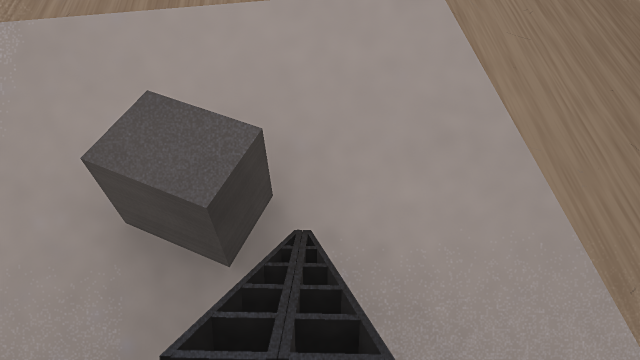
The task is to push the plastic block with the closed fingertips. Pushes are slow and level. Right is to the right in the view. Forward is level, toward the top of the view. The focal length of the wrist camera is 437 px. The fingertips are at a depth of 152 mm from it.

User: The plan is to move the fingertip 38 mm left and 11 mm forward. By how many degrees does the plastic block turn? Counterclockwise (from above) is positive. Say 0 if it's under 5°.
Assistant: -15

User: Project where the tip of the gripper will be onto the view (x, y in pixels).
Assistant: [198, 209]

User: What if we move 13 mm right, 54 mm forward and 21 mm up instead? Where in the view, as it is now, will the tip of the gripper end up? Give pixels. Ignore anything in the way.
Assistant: [337, 85]
